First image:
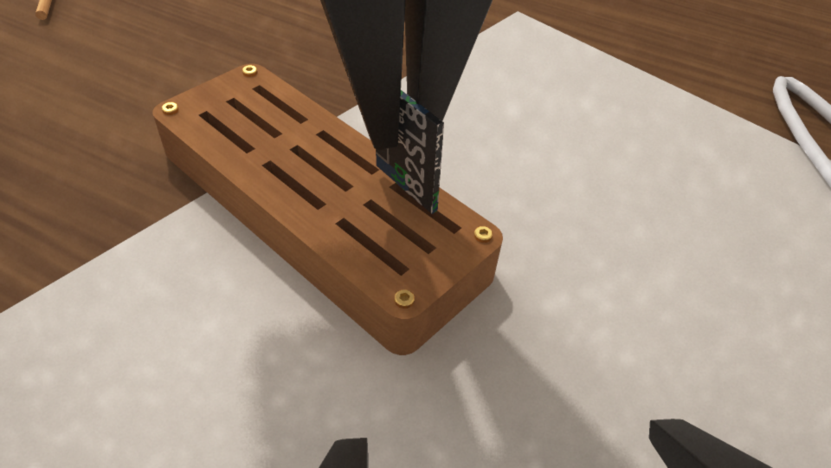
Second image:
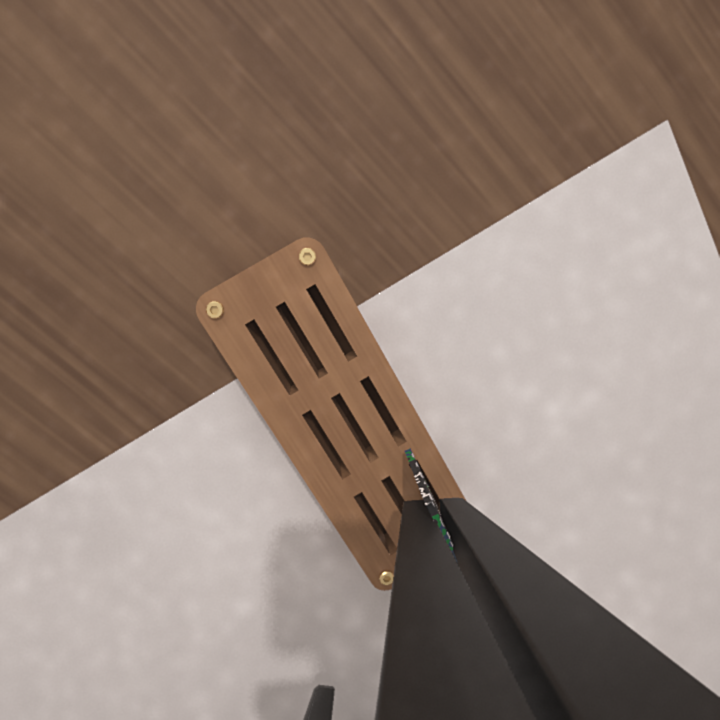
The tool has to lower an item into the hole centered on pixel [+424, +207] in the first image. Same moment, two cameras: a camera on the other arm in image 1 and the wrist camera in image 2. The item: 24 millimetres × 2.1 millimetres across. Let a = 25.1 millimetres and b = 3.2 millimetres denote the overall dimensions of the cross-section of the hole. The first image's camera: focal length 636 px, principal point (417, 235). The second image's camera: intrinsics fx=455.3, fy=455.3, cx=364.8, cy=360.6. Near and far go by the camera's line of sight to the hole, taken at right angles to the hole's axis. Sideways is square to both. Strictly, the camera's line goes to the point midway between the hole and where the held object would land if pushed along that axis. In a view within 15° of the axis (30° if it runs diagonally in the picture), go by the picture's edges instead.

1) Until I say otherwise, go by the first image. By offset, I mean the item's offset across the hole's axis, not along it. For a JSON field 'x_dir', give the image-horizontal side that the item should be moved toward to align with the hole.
right

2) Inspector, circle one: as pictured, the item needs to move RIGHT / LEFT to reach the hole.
Right

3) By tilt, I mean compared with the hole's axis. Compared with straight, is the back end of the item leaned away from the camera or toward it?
Toward the camera

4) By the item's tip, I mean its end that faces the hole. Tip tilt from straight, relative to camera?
3° away from the camera.

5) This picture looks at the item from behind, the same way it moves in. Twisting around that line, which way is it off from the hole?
Clockwise.

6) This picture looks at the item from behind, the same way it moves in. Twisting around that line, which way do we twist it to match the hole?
Counterclockwise.

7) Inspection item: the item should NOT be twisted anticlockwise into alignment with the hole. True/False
False

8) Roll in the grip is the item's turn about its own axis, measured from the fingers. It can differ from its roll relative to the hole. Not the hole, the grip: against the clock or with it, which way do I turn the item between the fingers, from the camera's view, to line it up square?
with

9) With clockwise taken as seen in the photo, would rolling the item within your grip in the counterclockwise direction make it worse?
Yes

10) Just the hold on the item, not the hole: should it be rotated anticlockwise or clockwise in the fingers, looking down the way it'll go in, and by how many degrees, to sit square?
Clockwise, 23°

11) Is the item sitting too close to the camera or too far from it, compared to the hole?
Too far

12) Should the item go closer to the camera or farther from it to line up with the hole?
Closer
